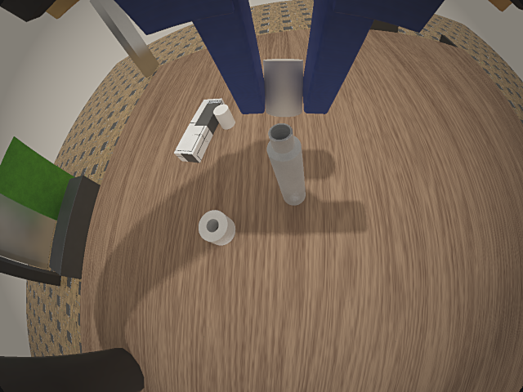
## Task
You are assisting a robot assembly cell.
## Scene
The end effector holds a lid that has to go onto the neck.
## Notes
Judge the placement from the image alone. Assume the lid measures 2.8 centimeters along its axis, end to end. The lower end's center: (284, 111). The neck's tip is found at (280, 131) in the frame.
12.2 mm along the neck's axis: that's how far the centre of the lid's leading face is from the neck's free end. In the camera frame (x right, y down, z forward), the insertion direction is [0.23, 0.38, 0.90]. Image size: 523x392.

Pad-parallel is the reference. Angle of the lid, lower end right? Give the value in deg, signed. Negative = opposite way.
-1
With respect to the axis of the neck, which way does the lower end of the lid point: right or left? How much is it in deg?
11° left
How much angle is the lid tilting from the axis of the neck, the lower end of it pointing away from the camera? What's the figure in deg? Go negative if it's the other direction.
-24
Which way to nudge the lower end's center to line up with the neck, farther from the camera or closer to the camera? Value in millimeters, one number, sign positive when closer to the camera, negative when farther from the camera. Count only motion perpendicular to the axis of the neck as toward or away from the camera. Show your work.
Lower end at (284, 111), neck at (280, 131)
Gap along the axis ≈ 12.2 mm
Pushed straight on, it lands at (287, 126)
Its miss has a component of 3.9 px farther from the camera
Scale that way ≈ 1.3 px/mm
Offset = 3.9 / 1.3 = 3.0 mm
Final answer: +3.0
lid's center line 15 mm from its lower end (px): (283, 83)
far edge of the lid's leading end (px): (281, 106)
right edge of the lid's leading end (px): (301, 111)
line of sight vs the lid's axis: 72°
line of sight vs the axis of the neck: 41°
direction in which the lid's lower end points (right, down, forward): [0.05, 0.74, 0.67]
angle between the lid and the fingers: 48°
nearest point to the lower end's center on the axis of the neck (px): (276, 116)
